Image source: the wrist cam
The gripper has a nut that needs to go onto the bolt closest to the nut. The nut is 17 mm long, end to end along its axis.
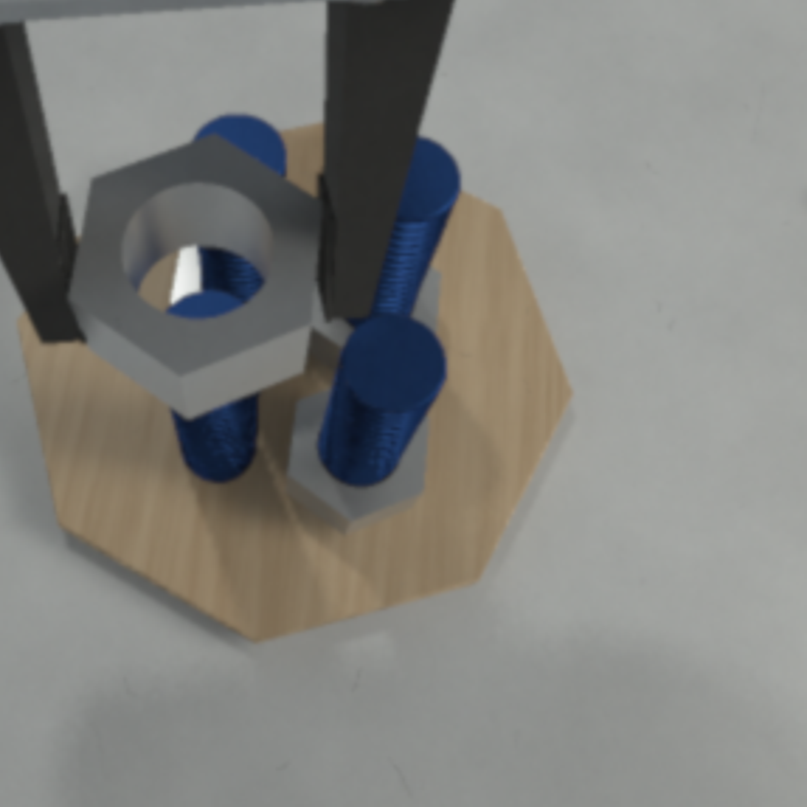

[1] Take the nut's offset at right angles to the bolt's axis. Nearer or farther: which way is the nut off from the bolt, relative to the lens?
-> Nearer
